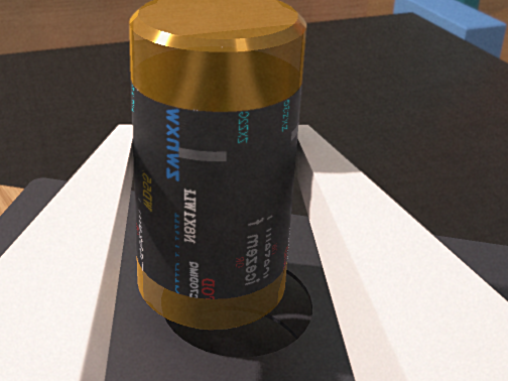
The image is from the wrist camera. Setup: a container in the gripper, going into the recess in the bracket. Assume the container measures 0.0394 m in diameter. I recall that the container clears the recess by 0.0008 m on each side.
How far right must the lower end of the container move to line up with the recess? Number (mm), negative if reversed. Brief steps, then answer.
Leading end at (211, 283), recess at (236, 300)
Gap along the axis ≈ 5.6 mm
Pushed straight in, it lands at (210, 299)
Its miss has a component of 25.6 px left
Scale that way ≈ 3.68 px/mm
Offset = 25.6 / 3.68 = 7.0 mm
Answer: 7.0
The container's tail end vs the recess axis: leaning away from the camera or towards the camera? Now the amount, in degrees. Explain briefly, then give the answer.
Leading end at (211, 283)
50 mm back along its center line: (215, 115)
If it were straight, that would be at (213, 117)
The difference has a component of 1.3 px away from the camera
At about 1.87 px/mm, that's 1.3 / 1.87 = 0.7 mm
Its tail end leans asin(0.7 / 50) = 1° that way, so its leading end points towards the camera
Answer: 1° away
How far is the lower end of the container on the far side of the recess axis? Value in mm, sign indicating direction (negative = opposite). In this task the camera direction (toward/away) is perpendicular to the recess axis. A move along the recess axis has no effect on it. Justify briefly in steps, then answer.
Leading end at (211, 283), recess at (236, 300)
Gap along the axis ≈ 5.6 mm
Pushed straight in, it lands at (210, 299)
Its miss has a component of 0.1 px away from the camera
Scale that way ≈ 2.49 px/mm
Offset = 0.1 / 2.49 = 0.0 mm
Answer: 0.0
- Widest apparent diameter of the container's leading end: 131 px
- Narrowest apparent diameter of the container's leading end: 85 px
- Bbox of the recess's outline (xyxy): [161, 254, 312, 356]
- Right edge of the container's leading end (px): (277, 286)
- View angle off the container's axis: 51°
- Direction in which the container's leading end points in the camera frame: [0.00, 0.90, 0.43]
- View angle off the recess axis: 49°
